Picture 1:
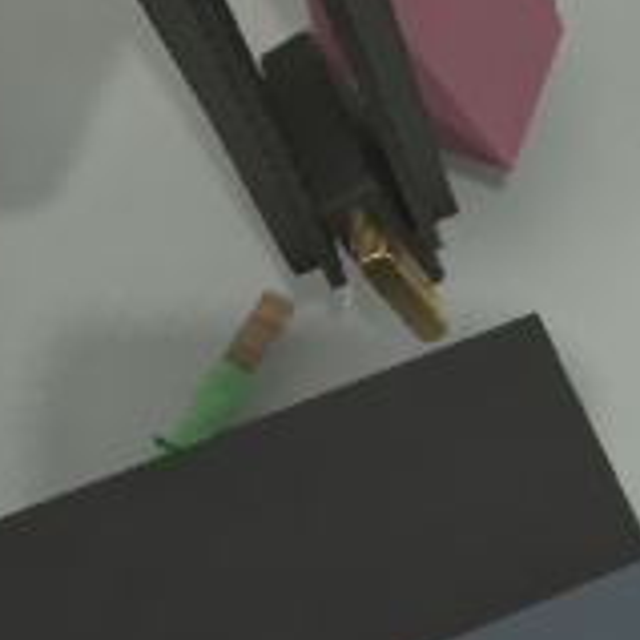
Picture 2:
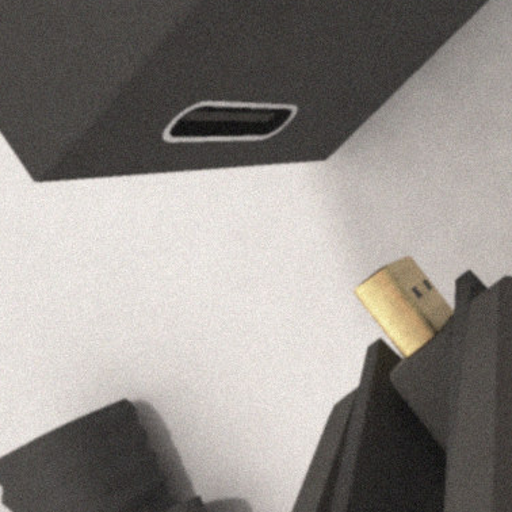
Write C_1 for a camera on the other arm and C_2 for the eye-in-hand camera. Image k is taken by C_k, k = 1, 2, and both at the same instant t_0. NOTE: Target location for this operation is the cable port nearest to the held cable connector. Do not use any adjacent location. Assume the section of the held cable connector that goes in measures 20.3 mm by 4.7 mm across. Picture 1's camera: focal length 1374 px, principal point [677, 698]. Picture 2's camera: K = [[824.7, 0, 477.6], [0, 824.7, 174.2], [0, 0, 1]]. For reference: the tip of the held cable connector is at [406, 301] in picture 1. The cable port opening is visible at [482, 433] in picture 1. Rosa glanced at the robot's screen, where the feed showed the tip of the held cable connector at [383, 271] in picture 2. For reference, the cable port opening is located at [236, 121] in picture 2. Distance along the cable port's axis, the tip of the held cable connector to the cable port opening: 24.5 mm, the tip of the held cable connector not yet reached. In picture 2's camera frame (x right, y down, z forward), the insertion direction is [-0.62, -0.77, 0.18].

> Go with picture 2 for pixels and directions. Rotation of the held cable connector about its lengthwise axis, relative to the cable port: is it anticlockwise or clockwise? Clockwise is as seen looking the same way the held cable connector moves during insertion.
clockwise
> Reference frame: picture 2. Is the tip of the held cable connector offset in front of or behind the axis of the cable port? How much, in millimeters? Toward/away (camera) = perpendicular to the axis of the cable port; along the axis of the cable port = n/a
3 mm behind
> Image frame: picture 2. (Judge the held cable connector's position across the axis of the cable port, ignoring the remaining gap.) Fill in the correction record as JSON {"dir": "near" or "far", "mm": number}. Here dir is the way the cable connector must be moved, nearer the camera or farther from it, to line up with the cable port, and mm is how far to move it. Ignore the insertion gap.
{"dir": "near", "mm": 3}
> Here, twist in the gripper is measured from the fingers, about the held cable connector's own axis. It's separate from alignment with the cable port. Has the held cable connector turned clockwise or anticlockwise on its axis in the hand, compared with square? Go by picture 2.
clockwise
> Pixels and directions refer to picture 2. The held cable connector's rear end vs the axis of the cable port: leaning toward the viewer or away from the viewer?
away
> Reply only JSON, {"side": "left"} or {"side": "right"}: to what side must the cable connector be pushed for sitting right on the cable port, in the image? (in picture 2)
{"side": "left"}
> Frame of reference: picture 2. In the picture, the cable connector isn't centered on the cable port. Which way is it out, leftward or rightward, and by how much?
Rightward, 3 mm
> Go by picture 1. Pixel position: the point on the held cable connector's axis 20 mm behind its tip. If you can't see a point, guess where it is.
[362, 193]
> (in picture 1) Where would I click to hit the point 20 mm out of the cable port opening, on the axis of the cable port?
[424, 307]
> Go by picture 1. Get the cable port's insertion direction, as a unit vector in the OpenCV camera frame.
[0.41, 0.87, -0.26]
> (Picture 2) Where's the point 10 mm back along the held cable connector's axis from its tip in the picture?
[436, 339]
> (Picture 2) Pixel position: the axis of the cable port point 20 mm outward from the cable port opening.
[335, 254]
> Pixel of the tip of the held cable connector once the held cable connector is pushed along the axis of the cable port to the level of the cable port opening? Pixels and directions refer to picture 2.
[263, 113]
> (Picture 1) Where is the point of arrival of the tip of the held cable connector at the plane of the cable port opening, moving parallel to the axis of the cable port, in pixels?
[475, 452]
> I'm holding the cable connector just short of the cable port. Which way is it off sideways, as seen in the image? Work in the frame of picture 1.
Left.
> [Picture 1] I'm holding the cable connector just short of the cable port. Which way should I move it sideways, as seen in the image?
Right.
